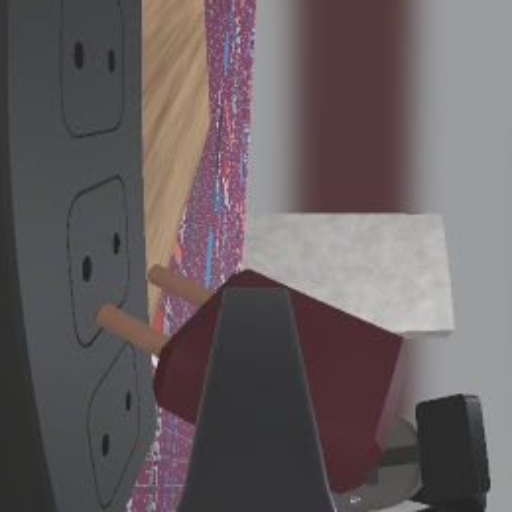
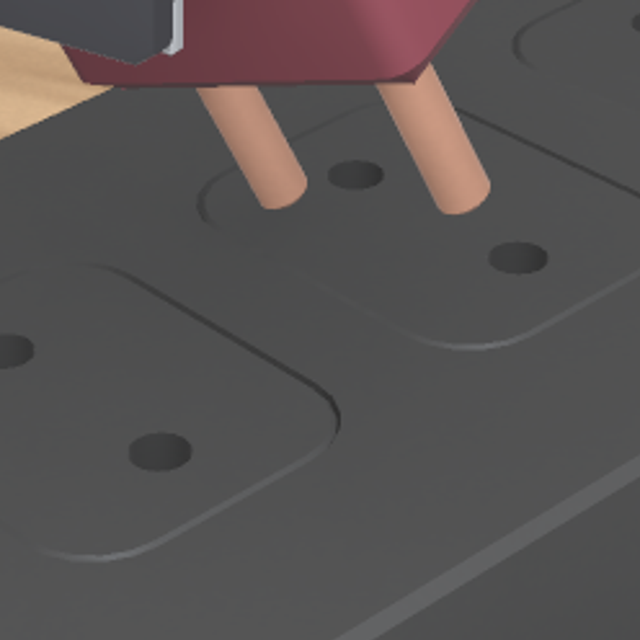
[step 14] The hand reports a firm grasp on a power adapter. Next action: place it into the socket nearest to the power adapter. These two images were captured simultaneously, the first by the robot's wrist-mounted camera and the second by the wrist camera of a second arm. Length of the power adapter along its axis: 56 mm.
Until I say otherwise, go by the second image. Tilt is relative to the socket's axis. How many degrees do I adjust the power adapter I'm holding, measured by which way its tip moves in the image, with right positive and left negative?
-24°
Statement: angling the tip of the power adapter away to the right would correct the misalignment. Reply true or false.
false
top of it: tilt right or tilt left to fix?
right
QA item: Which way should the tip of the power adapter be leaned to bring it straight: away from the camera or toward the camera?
The tip should be leaned 5° toward the camera.
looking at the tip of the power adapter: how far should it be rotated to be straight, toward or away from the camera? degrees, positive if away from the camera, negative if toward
-5°
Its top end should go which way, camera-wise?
Away from the camera.
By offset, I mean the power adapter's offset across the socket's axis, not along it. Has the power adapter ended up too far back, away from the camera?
No
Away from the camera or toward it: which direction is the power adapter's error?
Toward the camera.
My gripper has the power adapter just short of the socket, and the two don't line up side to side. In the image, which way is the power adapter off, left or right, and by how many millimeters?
Left, 5 mm
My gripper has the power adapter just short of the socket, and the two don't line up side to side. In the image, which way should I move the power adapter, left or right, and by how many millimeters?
Right, 5 mm
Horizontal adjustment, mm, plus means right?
5 mm
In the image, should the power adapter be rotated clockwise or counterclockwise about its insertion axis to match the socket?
clockwise
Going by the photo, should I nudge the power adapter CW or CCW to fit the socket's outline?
Nudge it 12° CW.
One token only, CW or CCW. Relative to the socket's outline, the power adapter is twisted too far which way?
CCW
